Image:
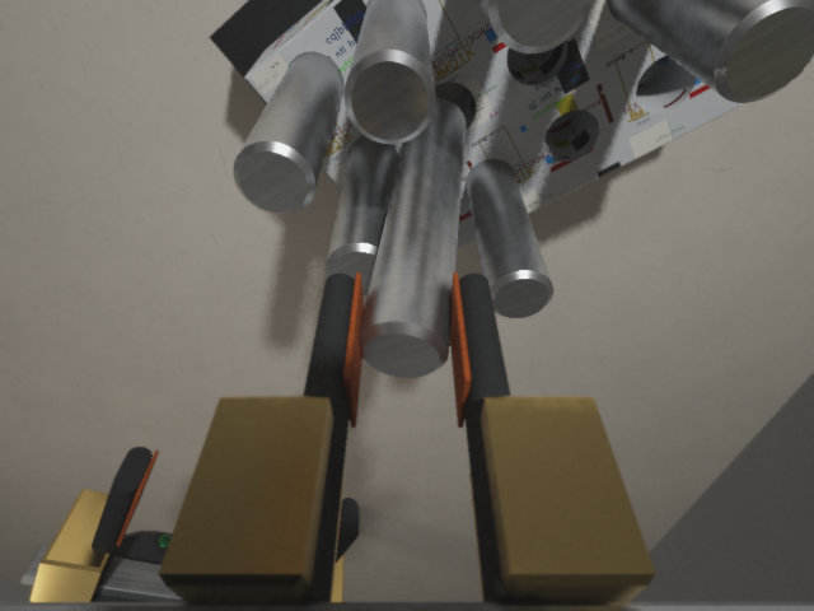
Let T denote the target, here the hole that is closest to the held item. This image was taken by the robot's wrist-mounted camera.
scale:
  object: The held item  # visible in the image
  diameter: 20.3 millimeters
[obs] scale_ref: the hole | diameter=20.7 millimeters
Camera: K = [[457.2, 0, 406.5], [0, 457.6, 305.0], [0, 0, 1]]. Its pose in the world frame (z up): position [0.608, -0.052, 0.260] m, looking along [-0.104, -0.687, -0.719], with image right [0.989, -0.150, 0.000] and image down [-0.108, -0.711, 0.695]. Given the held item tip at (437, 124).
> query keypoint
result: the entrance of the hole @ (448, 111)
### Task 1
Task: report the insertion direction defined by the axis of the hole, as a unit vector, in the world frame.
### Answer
[0.00, 0.00, -1.00]
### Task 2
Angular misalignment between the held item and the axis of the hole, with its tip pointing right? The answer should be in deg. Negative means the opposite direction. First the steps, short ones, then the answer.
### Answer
Tip at (437, 124)
50 mm back along its center line: (424, 211)
If it were straight, that would be at (446, 197)
The difference has a component of 24.6 px left
At about 3.55 px/mm, that's 24.6 / 3.55 = 6.9 mm
Its rear end leans asin(6.9 / 50) = 8° that way, so its tip points right
Answer: 8
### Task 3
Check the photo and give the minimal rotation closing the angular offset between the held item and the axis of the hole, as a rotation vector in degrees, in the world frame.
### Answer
[-4, 8, 0]
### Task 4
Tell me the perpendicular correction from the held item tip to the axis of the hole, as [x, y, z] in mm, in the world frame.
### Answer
[4.7, -0.8, 0.0]
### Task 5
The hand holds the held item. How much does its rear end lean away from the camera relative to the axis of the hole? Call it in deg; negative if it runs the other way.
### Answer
4
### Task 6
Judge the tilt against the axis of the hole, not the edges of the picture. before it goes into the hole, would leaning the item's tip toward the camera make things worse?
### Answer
yes
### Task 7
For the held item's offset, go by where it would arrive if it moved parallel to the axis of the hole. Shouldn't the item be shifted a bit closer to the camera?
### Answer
No
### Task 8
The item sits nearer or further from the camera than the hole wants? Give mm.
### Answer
Nearer, 1.0 mm.
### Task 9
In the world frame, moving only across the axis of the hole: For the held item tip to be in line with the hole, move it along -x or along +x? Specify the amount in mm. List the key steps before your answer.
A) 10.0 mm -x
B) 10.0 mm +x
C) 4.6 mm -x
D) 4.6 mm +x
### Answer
Move right ≈ 4.6 mm, along [1.00, 0.05, 0.00]
Move farther from the camera ≈ 1.0 mm, along [0.05, -1.00, 0.00]
x: 4.6 × 1.0 + 1.0 × 0.05 = 4.6 mm
Answer: D
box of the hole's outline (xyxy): [421, 82, 476, 137]
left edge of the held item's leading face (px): (414, 127)
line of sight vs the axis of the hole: 21°
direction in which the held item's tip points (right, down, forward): [0.12, -0.75, 0.64]
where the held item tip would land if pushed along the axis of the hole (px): (436, 110)
